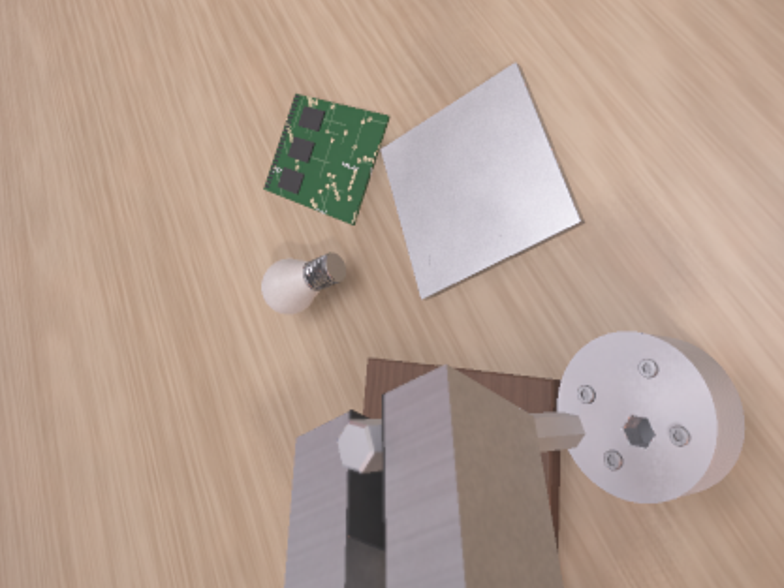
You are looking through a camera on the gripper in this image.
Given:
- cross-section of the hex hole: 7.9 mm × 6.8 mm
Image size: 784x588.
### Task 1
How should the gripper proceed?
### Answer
Shift the gripped bit 1.6 mm down in the image and 3.0 mm toward the camera. Then guide it straight in.
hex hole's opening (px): (638, 431)
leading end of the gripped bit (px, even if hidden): (570, 429)
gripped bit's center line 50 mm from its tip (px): (435, 439)
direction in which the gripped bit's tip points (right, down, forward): [0.65, 0.25, 0.72]
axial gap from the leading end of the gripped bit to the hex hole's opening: 29.9 mm
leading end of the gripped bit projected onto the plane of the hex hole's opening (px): (625, 425)
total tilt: 0.0 deg
